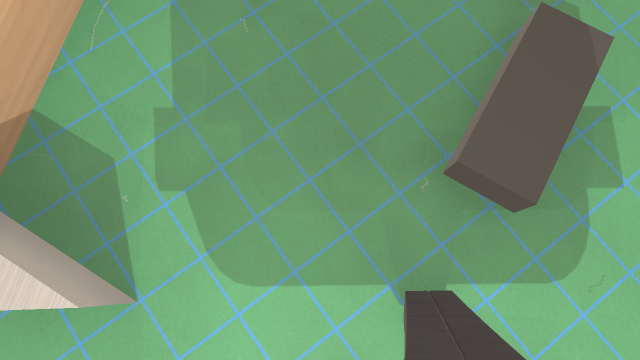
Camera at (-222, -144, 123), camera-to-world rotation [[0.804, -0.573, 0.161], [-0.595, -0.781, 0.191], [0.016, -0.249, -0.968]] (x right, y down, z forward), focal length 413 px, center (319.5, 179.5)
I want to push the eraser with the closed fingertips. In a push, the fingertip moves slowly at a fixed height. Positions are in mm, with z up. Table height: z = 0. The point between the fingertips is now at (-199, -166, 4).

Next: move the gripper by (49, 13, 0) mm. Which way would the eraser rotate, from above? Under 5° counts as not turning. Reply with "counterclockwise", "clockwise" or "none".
counterclockwise

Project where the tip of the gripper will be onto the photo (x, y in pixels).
(522, 165)

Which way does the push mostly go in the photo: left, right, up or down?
up
